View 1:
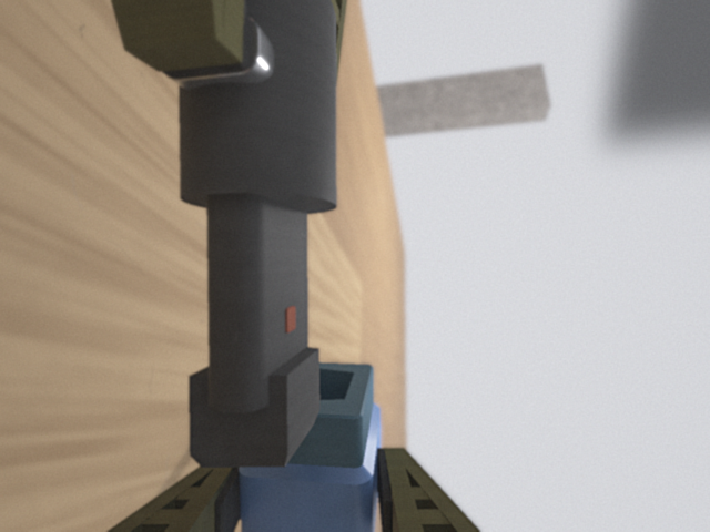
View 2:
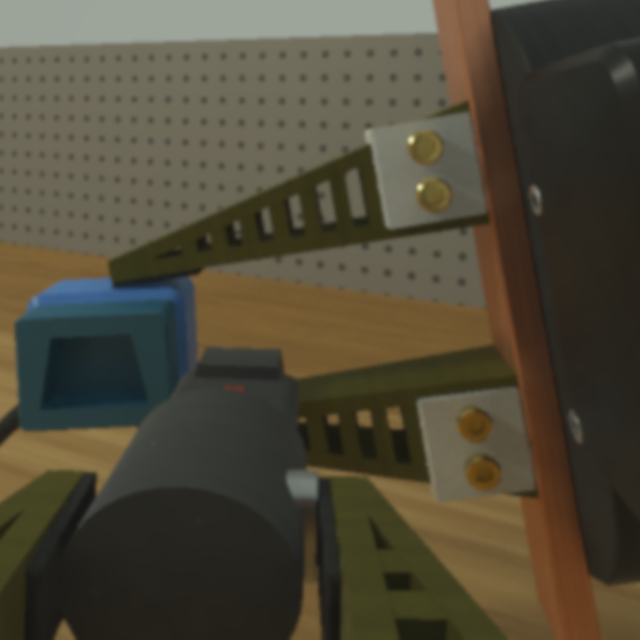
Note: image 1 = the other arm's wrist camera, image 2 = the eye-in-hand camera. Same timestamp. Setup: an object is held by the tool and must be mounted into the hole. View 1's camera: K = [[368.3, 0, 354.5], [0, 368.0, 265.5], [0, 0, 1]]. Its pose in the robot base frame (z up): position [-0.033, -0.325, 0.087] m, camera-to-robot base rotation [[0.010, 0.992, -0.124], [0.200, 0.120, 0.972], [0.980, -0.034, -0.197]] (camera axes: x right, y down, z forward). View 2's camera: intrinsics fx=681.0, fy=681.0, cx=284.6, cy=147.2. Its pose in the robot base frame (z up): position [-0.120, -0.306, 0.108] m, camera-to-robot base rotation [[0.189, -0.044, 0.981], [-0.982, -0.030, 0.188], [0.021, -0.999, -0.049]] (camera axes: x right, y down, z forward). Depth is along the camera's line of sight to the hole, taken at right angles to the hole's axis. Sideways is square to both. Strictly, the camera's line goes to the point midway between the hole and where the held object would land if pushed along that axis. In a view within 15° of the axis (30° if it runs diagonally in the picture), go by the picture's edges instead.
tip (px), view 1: (266, 440)
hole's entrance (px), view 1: (319, 383)
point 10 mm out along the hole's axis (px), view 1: (318, 331)
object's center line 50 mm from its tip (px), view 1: (263, 28)
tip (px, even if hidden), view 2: (244, 375)
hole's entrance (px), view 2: (92, 372)
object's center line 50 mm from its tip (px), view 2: (182, 577)
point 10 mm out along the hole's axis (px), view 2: (73, 394)
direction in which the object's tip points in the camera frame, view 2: [0.04, -0.01, 1.00]
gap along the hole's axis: 2.5 mm
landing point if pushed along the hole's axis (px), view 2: (245, 370)
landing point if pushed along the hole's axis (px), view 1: (267, 459)
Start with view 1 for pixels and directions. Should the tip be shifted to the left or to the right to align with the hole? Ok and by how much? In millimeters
right, 7.9 mm
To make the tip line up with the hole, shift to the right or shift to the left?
right
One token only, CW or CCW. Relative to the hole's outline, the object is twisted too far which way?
CW
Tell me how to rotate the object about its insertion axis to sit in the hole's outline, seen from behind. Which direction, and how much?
Counterclockwise, 4 degrees
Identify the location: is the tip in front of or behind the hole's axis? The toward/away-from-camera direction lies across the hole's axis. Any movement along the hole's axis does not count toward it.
in front
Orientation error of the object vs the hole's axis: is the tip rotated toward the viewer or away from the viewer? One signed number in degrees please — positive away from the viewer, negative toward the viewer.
-2
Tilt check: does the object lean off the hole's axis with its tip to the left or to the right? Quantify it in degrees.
left, 1°
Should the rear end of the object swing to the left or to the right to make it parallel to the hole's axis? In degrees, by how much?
left, 1°
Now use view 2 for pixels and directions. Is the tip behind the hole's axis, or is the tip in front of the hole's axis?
in front
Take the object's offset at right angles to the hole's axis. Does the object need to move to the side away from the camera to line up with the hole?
Yes
